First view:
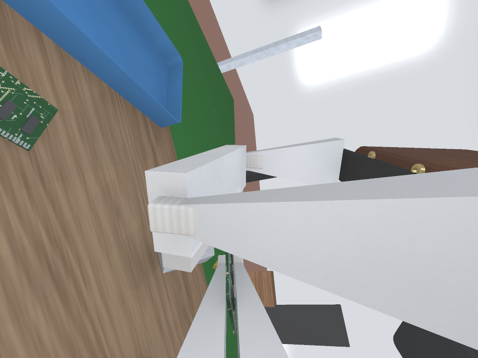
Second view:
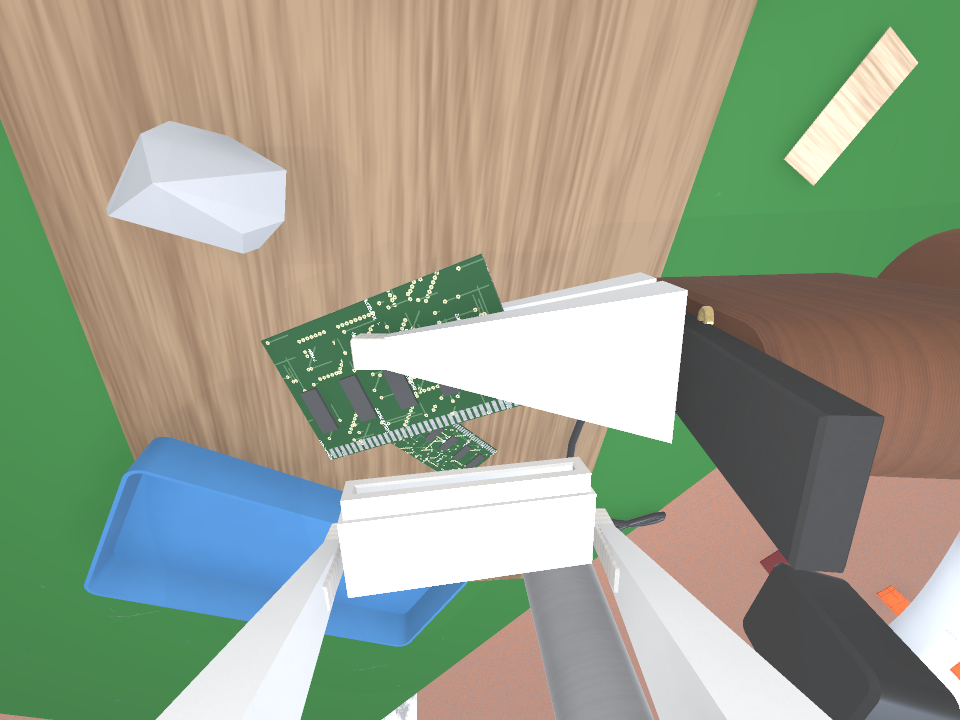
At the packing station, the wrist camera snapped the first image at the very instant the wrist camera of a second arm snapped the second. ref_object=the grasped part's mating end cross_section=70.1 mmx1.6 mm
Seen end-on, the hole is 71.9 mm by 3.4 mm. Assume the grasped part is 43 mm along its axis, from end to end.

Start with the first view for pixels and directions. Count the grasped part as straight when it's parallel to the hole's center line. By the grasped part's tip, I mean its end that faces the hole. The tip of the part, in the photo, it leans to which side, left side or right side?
left
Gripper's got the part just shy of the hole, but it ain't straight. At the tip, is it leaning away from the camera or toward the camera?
Toward
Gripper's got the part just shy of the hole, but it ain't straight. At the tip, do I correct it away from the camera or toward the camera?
Away
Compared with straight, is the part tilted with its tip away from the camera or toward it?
It's tilted with its tip toward the camera.
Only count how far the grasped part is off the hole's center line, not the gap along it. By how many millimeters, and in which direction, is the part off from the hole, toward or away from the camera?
11 mm away from the camera
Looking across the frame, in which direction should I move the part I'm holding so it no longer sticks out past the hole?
To the left.
